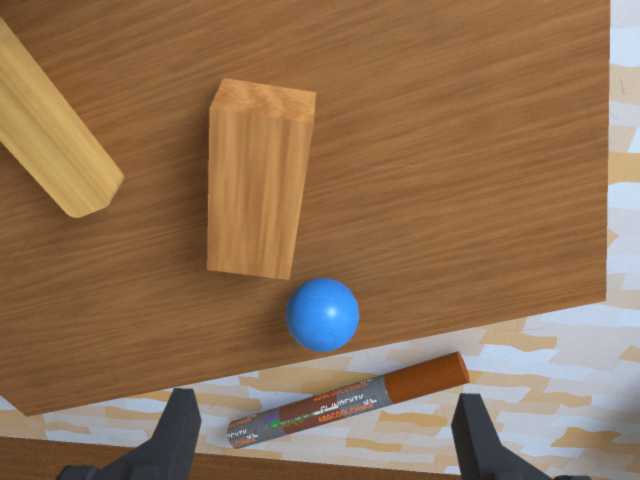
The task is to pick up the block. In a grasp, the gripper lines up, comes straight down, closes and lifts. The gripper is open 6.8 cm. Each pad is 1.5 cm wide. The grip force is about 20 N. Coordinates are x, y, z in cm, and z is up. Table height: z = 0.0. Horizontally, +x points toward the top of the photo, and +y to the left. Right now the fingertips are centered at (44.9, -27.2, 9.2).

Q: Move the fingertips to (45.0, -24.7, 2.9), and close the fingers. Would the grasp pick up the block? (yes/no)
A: no

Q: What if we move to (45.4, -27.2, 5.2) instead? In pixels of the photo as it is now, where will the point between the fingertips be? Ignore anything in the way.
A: (327, 289)

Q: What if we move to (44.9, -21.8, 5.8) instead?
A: (157, 312)

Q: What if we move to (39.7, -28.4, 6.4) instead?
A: (358, 421)

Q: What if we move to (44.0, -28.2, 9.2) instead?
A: (359, 427)

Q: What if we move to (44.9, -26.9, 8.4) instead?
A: (313, 382)

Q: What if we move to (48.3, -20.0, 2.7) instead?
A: (107, 168)
